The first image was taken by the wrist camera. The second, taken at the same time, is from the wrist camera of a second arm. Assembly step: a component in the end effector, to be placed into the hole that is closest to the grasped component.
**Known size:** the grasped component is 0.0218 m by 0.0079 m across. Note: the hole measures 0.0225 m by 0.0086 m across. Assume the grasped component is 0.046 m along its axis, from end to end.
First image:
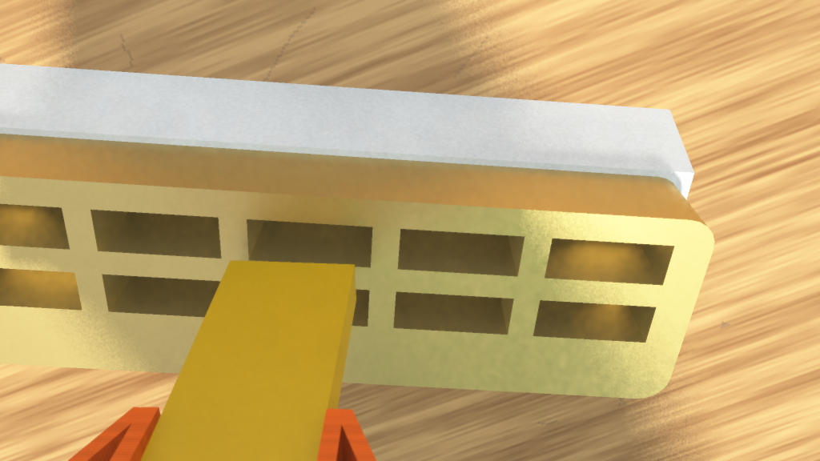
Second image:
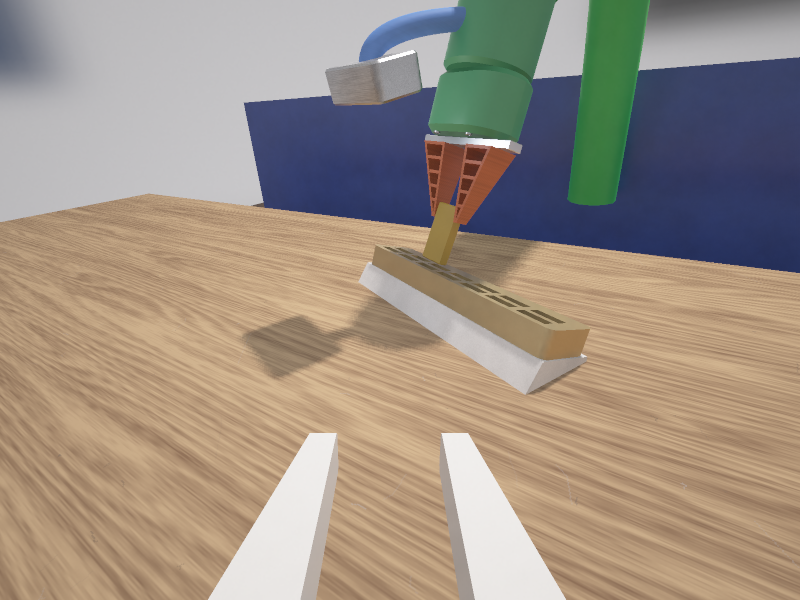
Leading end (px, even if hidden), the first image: [295, 277]
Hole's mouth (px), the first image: [309, 243]
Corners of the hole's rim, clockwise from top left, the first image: [246, 219], [372, 227], [370, 267], [248, 260]
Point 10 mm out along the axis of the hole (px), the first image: [302, 273]
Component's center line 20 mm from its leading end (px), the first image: [270, 357]
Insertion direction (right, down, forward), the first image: [0.00, -0.49, 0.87]
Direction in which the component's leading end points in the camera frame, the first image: [0.05, -0.56, 0.83]
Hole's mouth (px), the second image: [427, 266]
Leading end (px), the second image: [433, 261]
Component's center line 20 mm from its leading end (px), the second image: [441, 237]
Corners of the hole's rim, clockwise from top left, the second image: [415, 262], [423, 262], [439, 270], [431, 269]
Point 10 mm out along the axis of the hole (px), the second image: [429, 254]
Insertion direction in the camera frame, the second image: [-0.21, 0.94, 0.27]
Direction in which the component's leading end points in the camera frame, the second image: [-0.29, 0.92, 0.25]
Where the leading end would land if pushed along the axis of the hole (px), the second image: [432, 267]
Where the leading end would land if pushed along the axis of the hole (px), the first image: [299, 262]

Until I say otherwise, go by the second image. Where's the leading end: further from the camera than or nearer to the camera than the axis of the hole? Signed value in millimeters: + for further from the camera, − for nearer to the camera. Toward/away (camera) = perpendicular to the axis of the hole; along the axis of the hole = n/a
1.1

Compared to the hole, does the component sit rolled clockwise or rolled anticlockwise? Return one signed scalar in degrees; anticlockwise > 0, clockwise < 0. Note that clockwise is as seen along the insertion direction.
3.4

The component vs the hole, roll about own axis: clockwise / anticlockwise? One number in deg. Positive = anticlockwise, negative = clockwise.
3.4

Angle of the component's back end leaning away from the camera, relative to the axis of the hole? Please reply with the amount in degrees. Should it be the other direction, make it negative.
1.4

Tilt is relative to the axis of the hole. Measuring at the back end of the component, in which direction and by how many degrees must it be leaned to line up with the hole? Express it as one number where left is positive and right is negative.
+5.1°
